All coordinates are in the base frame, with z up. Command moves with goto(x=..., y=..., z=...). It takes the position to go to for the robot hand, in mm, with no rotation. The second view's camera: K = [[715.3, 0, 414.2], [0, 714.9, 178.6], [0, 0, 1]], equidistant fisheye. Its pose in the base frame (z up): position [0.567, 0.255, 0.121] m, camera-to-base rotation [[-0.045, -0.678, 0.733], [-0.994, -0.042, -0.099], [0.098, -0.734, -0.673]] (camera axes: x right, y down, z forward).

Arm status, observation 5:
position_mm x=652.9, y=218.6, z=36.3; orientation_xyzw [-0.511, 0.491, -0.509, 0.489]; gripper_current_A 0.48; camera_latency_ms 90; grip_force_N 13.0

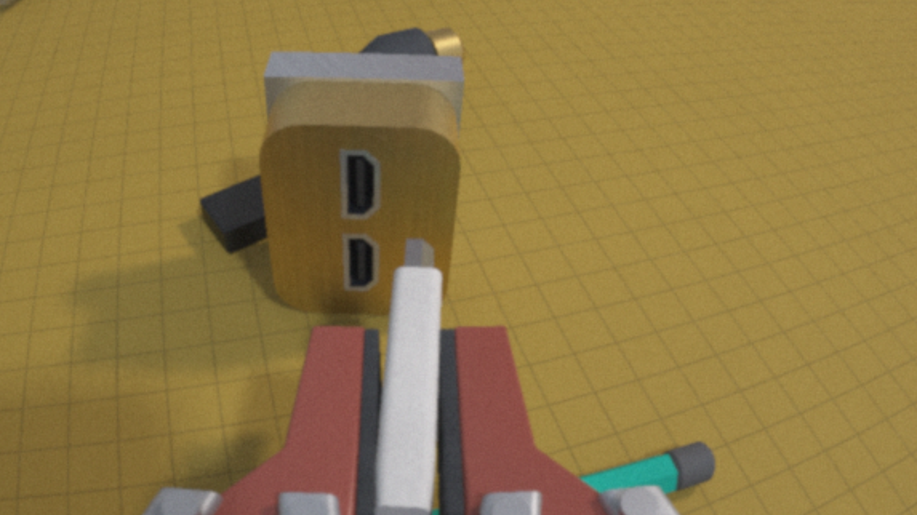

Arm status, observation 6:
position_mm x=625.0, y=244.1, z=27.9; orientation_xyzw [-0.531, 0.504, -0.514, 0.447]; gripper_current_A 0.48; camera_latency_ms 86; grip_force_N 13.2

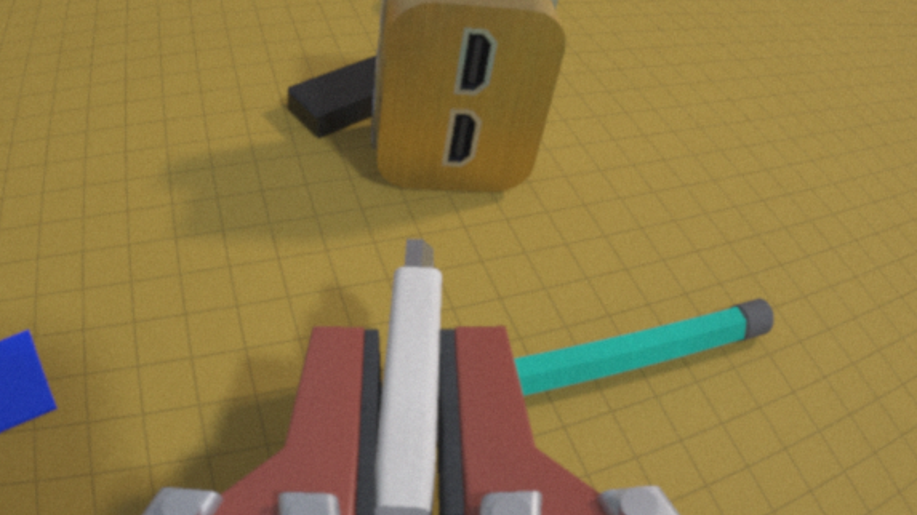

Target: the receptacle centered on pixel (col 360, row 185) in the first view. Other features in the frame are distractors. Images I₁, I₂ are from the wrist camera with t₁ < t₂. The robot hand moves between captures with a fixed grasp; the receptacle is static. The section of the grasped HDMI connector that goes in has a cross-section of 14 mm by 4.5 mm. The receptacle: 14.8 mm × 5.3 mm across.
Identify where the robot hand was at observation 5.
x=652.9, y=218.6, z=36.3
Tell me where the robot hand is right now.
x=625.0, y=244.1, z=27.9
